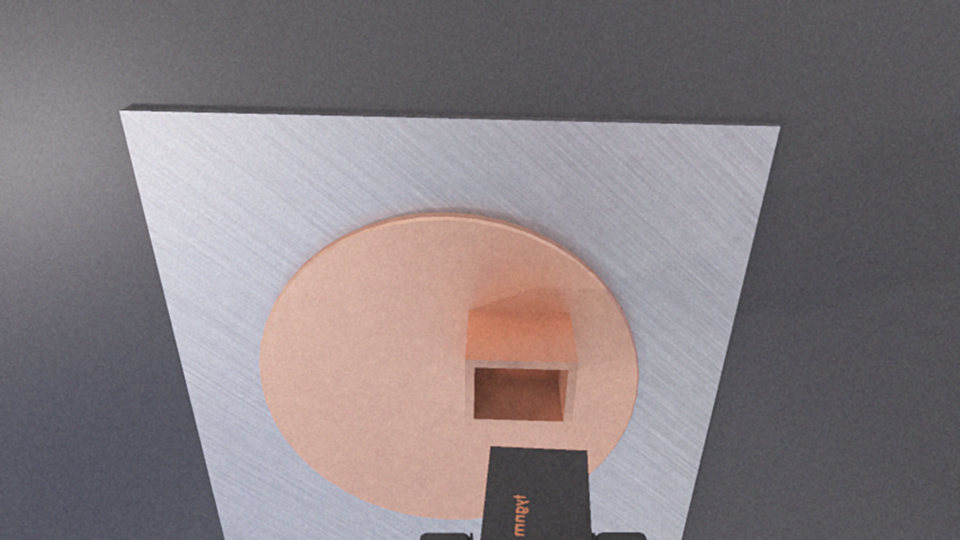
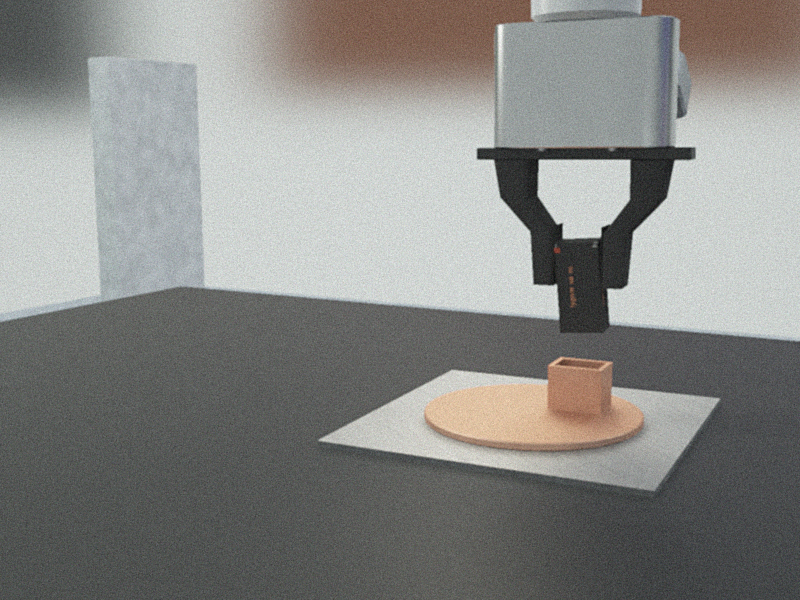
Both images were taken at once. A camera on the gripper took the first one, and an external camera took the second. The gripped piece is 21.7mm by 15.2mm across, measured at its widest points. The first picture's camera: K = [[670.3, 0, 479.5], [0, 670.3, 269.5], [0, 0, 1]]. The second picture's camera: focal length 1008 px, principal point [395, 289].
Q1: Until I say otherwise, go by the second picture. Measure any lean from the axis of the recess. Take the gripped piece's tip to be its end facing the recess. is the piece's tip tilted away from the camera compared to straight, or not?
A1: yes
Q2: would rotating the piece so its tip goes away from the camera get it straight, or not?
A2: no
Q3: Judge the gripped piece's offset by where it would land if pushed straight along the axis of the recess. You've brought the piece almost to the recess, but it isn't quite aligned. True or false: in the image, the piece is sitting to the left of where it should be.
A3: False
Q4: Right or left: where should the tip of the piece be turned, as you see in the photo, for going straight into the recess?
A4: left
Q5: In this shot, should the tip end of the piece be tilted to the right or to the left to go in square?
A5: It should be tilted to the left.
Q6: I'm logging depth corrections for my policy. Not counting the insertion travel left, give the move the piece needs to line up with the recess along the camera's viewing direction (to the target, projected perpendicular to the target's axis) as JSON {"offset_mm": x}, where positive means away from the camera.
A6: {"offset_mm": 7.0}
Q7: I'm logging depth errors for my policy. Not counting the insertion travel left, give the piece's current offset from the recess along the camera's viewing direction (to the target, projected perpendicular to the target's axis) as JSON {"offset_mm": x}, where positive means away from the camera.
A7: {"offset_mm": -7.0}
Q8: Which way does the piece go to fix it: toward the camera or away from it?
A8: Away from the camera, 7.0 mm.
